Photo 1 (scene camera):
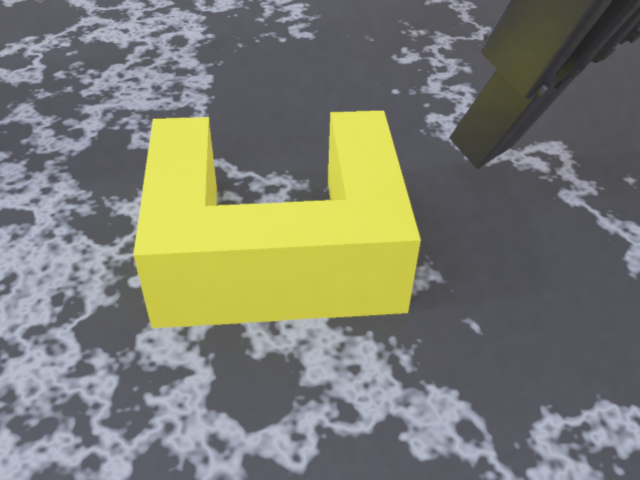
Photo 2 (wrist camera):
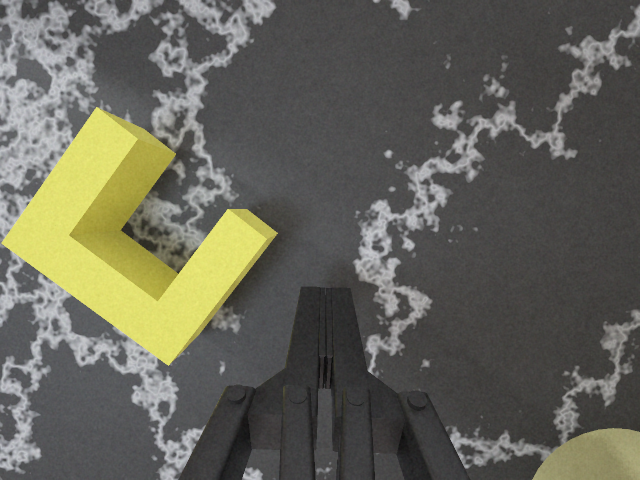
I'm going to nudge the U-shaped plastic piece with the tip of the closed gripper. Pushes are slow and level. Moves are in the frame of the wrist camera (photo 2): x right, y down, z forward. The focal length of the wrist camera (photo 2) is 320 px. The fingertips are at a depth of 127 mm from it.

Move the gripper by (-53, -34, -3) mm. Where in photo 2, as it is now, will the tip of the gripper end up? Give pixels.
(187, 214)

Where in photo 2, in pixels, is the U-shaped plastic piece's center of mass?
(147, 247)

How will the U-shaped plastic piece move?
It slides, and turns counterclockwise by about 25° (seen from above).

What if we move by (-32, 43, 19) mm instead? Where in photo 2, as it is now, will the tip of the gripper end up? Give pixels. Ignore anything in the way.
(254, 387)

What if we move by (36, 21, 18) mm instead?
(403, 339)
